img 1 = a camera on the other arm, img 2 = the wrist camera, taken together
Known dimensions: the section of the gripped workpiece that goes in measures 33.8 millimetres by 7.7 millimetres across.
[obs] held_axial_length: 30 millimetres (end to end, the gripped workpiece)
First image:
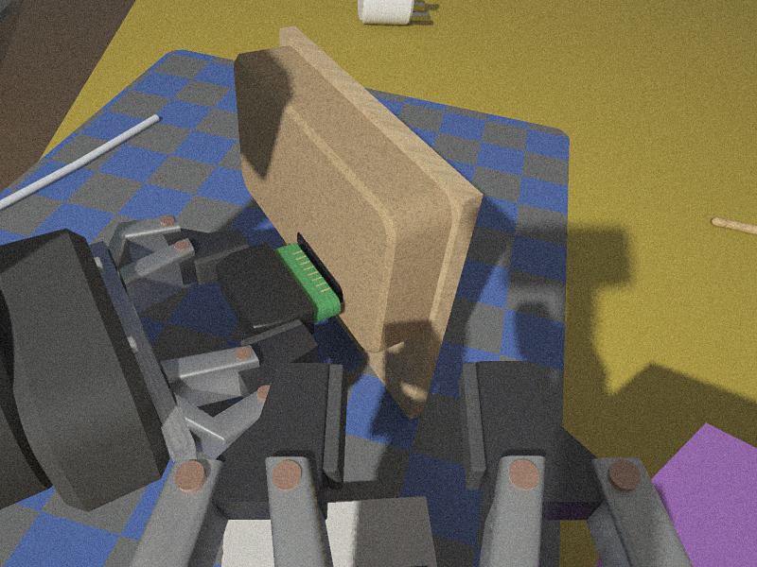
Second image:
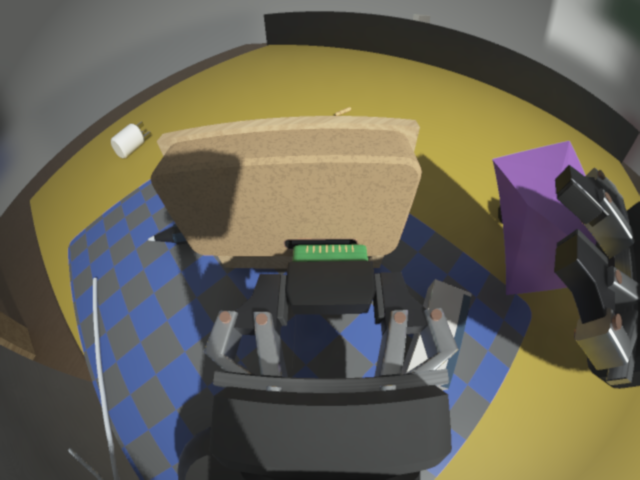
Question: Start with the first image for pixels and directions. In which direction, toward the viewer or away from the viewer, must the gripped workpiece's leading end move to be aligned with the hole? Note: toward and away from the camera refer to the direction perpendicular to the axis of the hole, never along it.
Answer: away

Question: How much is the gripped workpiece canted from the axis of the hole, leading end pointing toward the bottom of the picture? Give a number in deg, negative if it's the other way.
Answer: -0.3

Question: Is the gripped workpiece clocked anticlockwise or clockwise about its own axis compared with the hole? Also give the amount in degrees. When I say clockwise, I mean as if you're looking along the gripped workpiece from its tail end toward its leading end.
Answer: 0.9 deg anticlockwise

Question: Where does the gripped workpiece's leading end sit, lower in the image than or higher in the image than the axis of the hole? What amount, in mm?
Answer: 3.1 mm lower
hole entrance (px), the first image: (318, 266)
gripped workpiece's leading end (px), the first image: (316, 276)
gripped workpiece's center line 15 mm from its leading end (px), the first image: (276, 291)
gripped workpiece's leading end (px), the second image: (330, 249)
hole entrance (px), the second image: (320, 244)
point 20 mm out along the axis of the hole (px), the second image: (320, 282)
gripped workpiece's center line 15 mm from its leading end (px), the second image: (330, 278)
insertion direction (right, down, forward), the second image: [0.01, -0.81, 0.59]
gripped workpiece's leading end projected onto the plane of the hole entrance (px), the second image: (329, 243)
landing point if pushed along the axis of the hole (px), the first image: (324, 273)
